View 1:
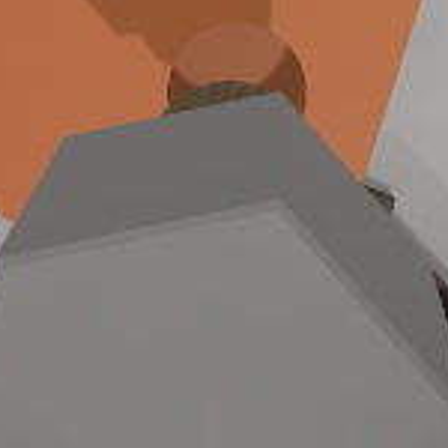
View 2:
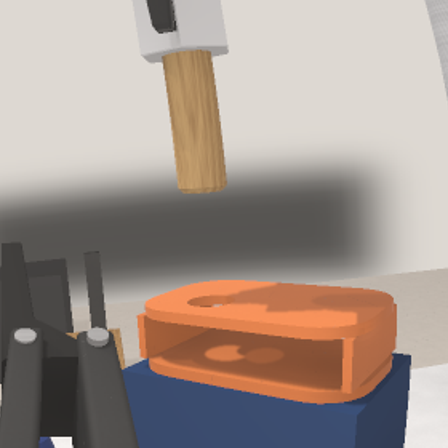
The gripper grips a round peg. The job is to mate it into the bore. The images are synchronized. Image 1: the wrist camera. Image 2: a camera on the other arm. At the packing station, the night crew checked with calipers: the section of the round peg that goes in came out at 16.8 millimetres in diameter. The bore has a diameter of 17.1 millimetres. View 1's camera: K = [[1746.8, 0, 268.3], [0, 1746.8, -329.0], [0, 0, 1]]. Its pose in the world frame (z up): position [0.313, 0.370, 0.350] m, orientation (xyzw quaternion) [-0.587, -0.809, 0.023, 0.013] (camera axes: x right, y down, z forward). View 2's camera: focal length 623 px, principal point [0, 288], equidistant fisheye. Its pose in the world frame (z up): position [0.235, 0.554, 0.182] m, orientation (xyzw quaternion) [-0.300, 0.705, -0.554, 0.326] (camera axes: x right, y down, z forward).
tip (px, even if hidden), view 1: [229, 160]
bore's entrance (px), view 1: [237, 92]
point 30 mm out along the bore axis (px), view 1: [230, 146]
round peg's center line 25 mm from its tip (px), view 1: [220, 226]
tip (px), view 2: [203, 191]
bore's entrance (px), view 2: [211, 300]
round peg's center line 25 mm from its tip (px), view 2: [194, 117]
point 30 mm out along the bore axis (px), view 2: [204, 213]
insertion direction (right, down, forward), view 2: [0.13, 0.98, 0.17]
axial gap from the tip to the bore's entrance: 37.5 mm
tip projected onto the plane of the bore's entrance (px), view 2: [211, 300]
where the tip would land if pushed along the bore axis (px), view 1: [238, 91]
